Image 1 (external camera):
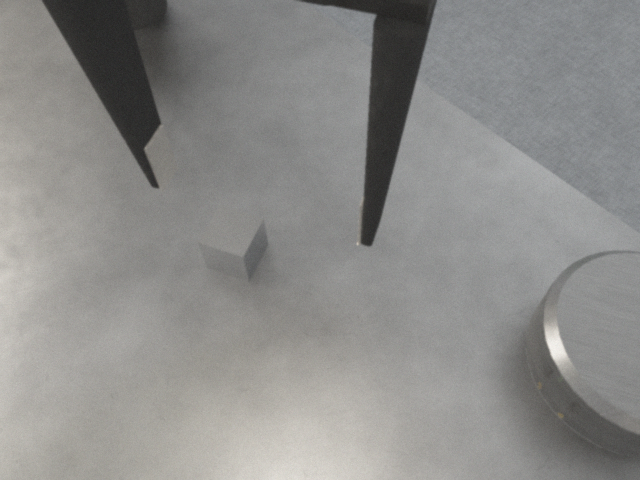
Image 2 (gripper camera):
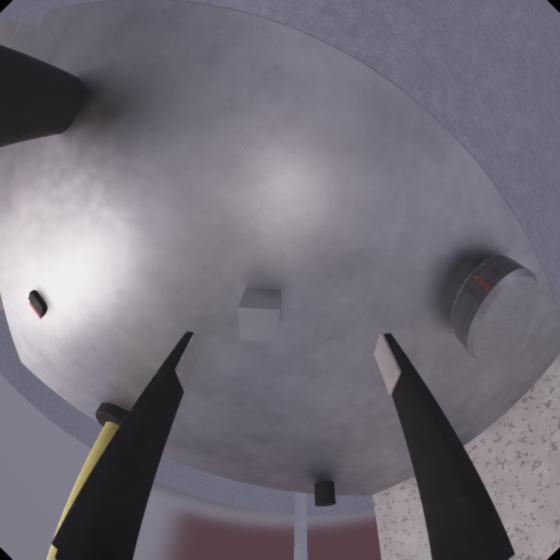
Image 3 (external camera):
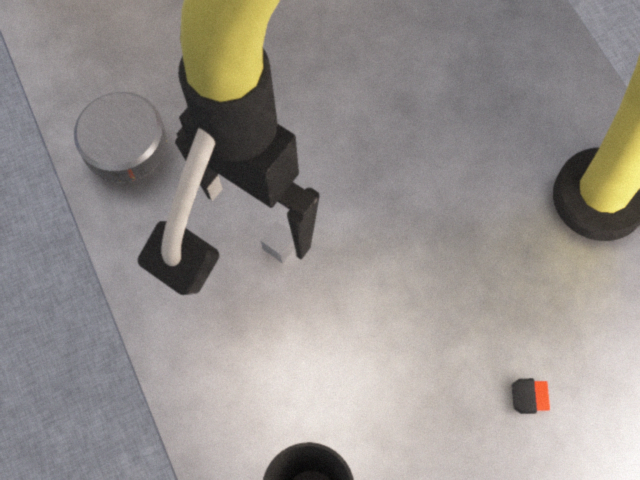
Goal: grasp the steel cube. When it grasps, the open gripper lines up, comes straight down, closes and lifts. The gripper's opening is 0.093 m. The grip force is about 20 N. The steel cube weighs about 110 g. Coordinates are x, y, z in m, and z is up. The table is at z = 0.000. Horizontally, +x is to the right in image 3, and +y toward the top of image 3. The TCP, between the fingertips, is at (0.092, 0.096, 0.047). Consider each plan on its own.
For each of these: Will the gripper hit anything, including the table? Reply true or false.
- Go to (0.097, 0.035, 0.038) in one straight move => false
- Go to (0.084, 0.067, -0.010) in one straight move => true
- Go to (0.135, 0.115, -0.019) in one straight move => true
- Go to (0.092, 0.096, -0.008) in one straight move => true
